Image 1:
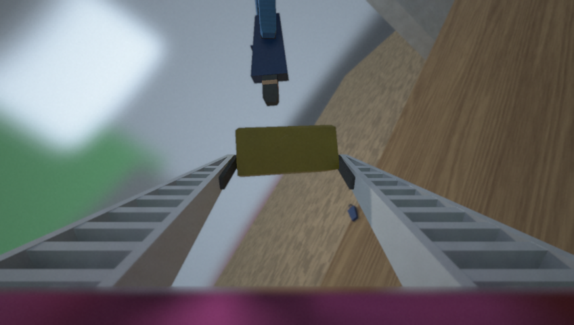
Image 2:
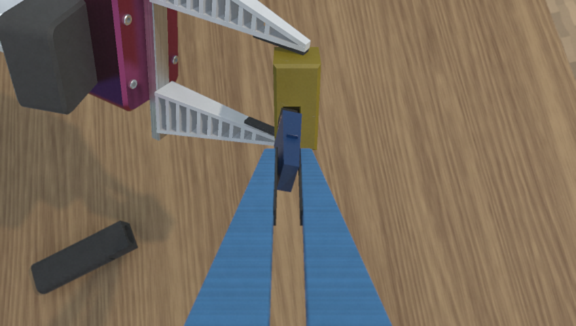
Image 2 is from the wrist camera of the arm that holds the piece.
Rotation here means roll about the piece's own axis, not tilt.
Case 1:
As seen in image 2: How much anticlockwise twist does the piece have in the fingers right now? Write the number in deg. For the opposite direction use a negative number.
-13

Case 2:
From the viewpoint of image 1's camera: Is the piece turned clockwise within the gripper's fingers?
No

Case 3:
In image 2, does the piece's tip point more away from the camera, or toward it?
Away

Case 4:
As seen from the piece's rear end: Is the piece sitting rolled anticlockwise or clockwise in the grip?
Clockwise
